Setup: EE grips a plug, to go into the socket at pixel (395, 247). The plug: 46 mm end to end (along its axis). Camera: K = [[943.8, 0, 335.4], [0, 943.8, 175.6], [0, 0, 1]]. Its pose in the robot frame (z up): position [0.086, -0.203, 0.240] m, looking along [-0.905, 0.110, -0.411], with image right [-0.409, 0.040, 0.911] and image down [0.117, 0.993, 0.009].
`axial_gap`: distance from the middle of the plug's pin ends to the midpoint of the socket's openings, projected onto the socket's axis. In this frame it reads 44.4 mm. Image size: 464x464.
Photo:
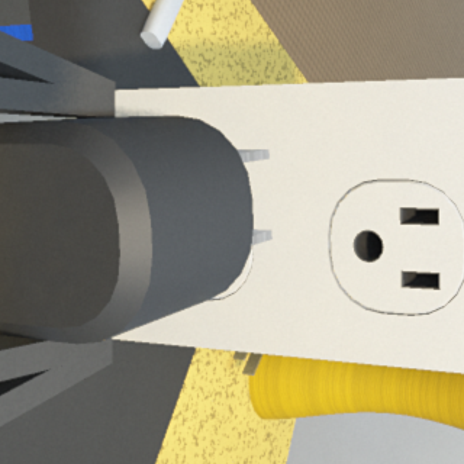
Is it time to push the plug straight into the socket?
No. Move the plug 17.3 mm toward the bottom of the picture and 7.6 mm nearer to the camera. Then guide it straight in.

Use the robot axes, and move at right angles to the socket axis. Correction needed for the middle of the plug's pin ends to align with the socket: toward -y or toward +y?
+y

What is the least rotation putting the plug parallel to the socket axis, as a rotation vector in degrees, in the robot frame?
[0, 0, -1]

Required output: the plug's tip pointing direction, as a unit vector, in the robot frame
[-1.00, 0.03, 0.01]

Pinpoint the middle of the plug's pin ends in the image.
[226, 193]

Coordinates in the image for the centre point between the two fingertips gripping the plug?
[96, 221]

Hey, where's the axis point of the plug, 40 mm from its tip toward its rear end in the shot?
[56, 227]

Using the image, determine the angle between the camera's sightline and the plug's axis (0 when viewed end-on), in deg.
32°

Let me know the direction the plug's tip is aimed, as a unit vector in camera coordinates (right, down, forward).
[0.42, -0.09, 0.90]

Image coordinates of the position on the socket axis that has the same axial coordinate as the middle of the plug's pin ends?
[295, 287]

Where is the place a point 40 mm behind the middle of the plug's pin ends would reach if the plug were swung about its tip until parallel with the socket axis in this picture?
[57, 222]

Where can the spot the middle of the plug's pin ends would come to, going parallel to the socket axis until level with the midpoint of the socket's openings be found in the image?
[339, 173]
